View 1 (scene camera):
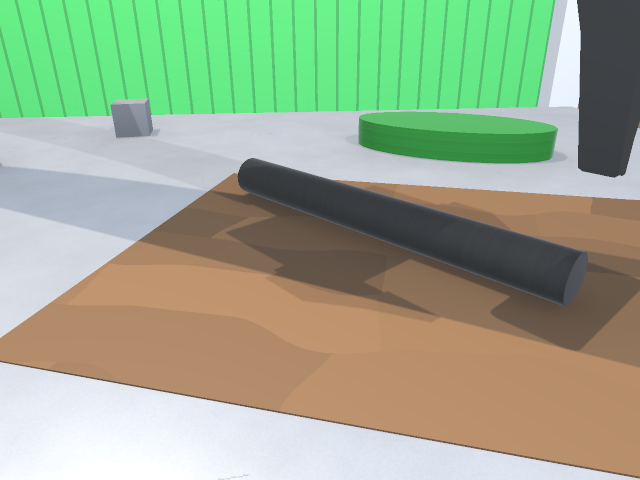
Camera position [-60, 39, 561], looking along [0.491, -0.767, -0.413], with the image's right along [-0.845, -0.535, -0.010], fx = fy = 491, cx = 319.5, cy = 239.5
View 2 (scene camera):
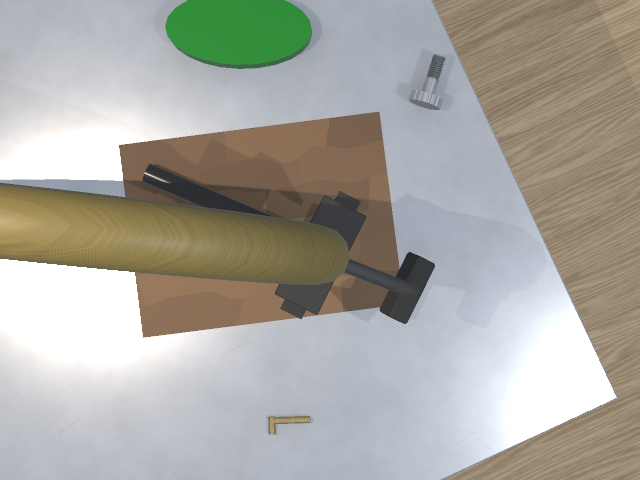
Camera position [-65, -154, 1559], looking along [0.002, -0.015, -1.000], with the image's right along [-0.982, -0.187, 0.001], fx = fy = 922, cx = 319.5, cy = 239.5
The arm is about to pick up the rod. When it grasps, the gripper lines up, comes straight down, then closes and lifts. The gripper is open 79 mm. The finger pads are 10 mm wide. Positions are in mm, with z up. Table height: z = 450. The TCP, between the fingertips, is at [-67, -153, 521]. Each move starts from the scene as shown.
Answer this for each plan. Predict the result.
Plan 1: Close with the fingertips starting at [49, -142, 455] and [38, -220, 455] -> It's held firmly, and lifts cleanly.
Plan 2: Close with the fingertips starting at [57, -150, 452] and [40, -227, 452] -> It's held firmly, and lifts cleanly.
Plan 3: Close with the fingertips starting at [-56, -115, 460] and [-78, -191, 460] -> The fingers miss it, and close on air.
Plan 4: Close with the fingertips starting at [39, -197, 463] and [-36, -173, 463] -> A finger hits the rod on the way in.
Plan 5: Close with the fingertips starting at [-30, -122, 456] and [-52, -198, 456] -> It's held firmly, and lifts cleanly.
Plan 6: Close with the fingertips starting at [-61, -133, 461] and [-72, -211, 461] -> The fingers miss it, and close on air.
